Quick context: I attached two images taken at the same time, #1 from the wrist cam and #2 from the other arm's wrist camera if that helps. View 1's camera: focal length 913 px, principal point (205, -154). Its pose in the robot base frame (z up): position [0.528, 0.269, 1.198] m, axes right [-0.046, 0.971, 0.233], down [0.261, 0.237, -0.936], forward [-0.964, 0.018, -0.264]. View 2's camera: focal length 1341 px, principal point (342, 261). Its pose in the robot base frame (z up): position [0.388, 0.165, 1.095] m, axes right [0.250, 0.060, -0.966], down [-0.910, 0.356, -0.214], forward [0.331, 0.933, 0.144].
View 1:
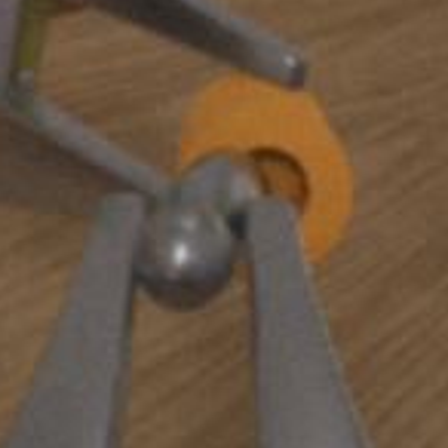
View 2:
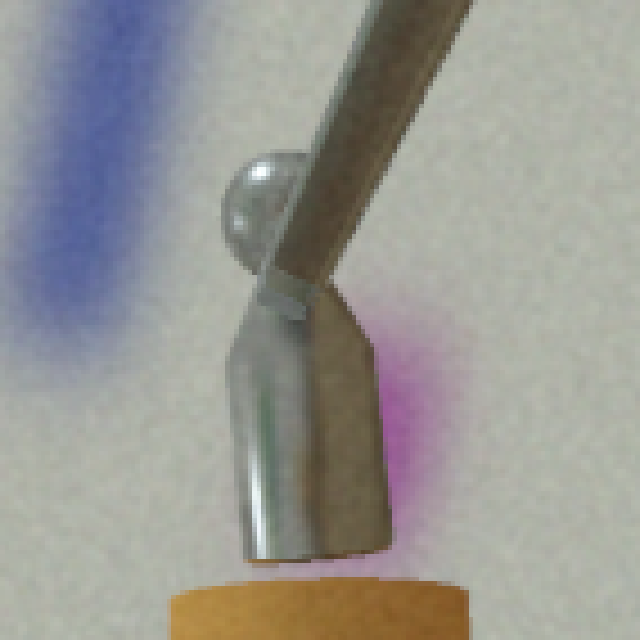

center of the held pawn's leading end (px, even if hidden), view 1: (227, 192)
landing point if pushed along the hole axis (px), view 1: (226, 185)

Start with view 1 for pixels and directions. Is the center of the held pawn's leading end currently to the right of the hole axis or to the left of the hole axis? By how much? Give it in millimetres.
left, 6 mm

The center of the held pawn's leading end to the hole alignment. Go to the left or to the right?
right
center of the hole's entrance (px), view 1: (265, 191)
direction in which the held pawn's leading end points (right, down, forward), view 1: [0.19, 0.12, 0.97]
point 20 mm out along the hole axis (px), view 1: (277, 244)
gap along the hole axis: 3 mm
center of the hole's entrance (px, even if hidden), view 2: (319, 598)
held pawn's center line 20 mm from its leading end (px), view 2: (298, 337)
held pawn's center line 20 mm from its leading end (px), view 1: (202, 228)

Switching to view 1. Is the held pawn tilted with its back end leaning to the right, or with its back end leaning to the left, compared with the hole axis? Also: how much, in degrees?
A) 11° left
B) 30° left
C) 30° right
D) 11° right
A

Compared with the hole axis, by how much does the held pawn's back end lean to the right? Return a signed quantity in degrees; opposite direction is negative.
-11

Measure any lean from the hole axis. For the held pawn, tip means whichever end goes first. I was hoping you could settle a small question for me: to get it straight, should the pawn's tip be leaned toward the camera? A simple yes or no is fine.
Yes

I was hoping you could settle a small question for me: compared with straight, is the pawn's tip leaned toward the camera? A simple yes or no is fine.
No

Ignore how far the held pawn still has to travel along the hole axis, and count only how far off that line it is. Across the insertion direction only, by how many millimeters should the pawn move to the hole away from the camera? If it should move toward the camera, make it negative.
+2 mm

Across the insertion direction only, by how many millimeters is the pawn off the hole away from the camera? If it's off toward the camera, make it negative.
-2 mm
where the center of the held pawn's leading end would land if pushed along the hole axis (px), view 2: (319, 589)
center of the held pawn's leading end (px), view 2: (318, 555)
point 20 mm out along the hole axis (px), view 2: (314, 394)

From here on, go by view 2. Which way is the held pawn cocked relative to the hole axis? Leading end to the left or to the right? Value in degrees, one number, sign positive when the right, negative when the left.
+4

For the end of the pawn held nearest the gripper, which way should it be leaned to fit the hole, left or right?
right
